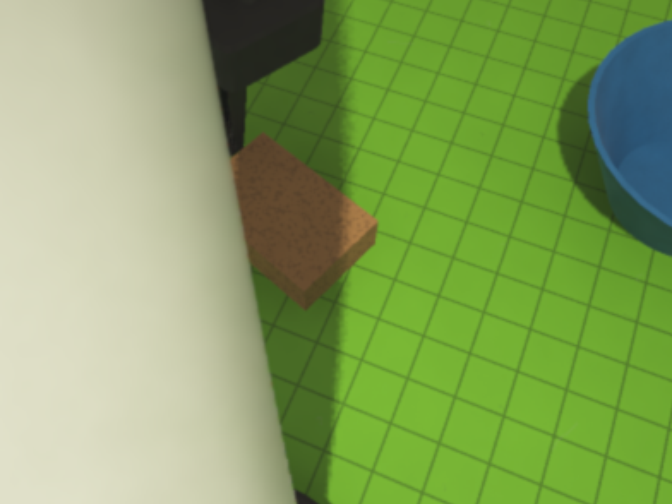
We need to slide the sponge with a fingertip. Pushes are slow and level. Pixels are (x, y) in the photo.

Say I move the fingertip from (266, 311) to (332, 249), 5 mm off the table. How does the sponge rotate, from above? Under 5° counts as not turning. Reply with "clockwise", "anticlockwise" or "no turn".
anticlockwise
